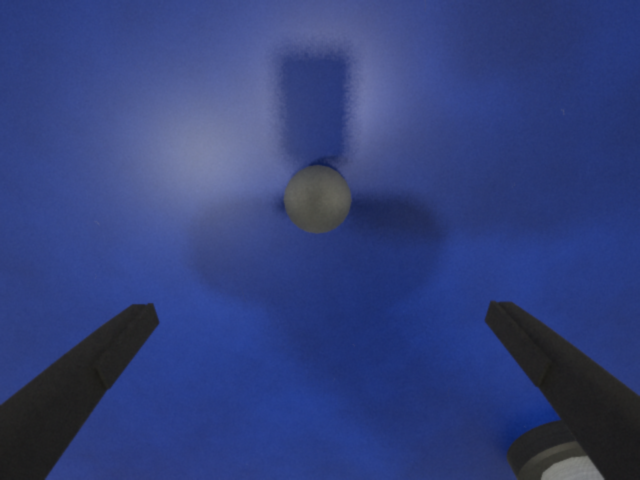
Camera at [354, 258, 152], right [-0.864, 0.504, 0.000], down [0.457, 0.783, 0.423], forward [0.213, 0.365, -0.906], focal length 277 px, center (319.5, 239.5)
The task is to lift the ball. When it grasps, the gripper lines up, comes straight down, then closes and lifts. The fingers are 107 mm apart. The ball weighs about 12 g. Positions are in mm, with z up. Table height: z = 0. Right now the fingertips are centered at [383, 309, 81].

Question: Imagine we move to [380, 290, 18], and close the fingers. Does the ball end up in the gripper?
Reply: Yes

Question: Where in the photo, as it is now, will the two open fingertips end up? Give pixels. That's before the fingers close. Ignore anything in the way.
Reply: [200, 201] and [413, 200]

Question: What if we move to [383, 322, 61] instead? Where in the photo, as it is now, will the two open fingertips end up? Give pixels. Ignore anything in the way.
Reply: [206, 303] and [469, 301]

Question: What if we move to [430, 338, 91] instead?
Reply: [105, 435] and [397, 433]

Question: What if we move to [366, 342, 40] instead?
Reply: [276, 290] and [496, 288]

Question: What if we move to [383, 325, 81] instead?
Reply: [190, 343] and [499, 342]
